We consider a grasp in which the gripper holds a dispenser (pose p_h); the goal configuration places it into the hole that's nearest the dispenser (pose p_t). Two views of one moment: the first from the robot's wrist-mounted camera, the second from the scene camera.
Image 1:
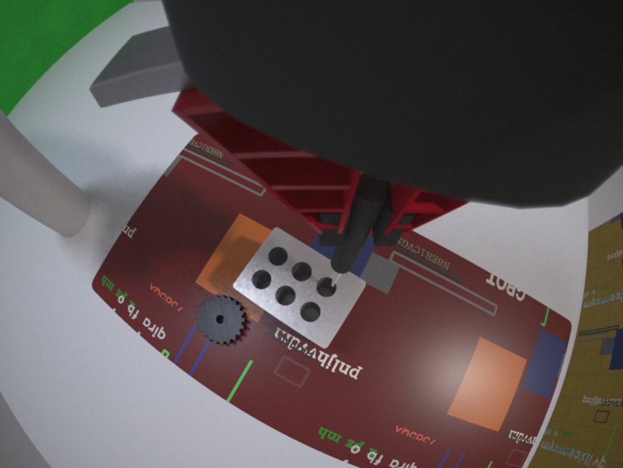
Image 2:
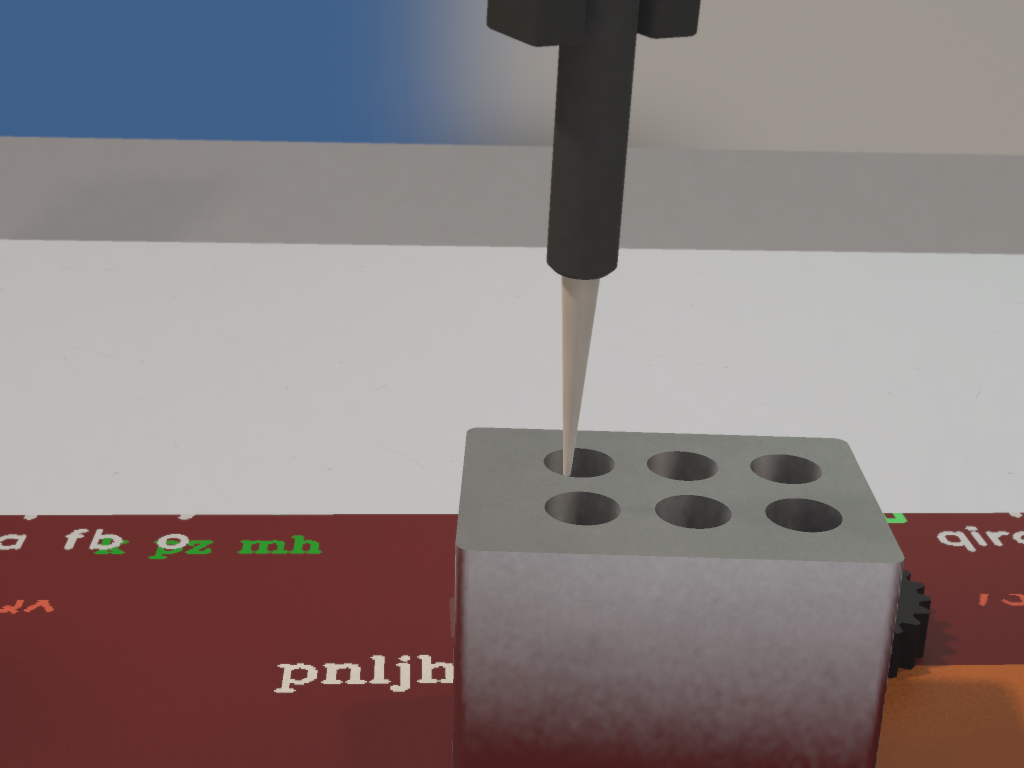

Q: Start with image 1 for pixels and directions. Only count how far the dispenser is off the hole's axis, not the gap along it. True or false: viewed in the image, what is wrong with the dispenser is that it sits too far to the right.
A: True
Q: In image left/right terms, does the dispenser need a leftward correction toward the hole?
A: Yes
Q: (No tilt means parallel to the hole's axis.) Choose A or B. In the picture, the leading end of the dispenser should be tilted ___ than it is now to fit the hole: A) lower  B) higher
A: B
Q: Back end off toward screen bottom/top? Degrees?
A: Toward screen top, 6.1°
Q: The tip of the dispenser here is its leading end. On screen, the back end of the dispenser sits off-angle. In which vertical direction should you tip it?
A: Down
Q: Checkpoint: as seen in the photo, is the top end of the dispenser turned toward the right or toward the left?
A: right
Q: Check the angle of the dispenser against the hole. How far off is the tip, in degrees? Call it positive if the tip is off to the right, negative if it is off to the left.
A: -2.8°
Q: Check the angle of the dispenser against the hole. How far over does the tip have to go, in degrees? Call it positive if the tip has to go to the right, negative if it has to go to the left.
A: +2.8°
